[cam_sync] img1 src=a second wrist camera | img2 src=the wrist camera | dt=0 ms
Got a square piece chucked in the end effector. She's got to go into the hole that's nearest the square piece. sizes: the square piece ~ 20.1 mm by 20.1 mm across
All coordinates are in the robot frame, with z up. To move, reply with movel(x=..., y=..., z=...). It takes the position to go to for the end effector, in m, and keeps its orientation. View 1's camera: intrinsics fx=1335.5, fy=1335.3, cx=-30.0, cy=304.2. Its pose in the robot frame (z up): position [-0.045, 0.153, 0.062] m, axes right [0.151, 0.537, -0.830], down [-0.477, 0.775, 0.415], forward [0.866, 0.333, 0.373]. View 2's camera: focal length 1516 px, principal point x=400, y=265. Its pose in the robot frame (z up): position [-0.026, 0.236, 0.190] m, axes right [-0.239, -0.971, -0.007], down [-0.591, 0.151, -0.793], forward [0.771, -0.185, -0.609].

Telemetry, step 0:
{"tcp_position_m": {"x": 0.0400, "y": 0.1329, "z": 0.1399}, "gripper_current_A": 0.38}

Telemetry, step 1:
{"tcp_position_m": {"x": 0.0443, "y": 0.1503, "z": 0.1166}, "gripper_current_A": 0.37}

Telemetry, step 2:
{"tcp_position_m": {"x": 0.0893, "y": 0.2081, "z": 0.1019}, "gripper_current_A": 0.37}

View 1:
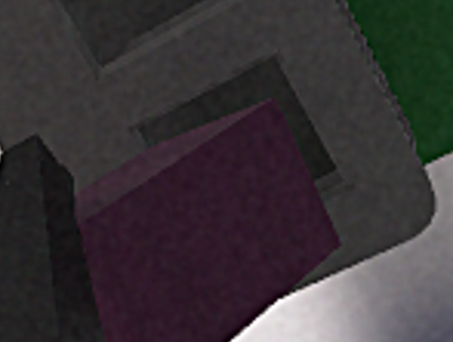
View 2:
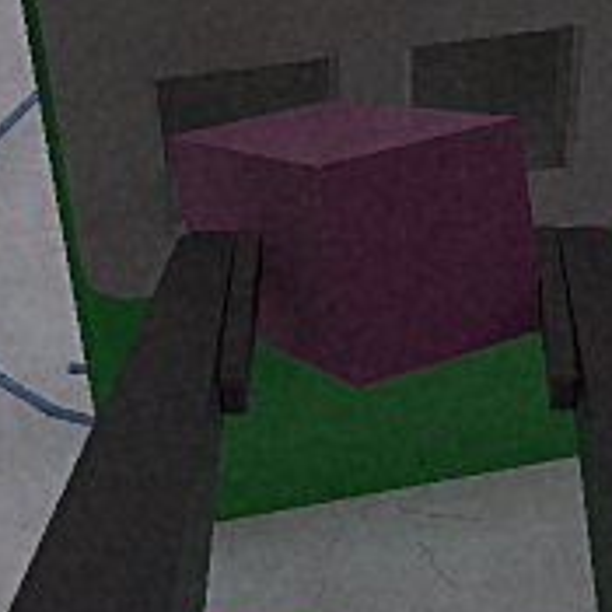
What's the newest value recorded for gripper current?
0.37 A
